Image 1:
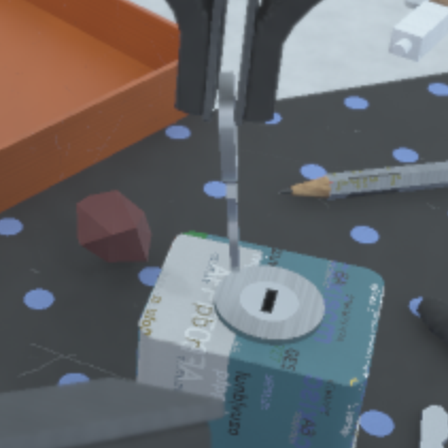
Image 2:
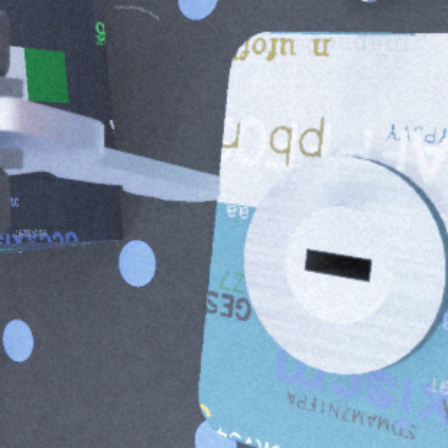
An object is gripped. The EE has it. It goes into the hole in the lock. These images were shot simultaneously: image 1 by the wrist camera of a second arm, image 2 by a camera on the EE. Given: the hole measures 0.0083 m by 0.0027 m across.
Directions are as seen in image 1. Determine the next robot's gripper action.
Tilt the object's rear end 8° to the right, pivoting on its tip. Roll it 12° clockwise, as seen from its rear end. Shift the object 8.3 mm to the right and 7.6 mm further from the camera. Then guide it straight in.
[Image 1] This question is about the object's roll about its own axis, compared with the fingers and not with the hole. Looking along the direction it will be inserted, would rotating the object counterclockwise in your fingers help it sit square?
No
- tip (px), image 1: (235, 268)
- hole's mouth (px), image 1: (269, 301)
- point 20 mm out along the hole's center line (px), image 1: (279, 231)
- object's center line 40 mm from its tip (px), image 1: (227, 107)
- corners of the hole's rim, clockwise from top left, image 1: (267, 288), (278, 291), (271, 314), (259, 311)
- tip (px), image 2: (207, 192)
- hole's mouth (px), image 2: (337, 265)
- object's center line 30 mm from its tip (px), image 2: (25, 149)
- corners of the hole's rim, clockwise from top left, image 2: (306, 248), (372, 259), (370, 282), (304, 270)
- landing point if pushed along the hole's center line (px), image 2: (279, 192)
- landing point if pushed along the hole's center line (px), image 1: (229, 317)
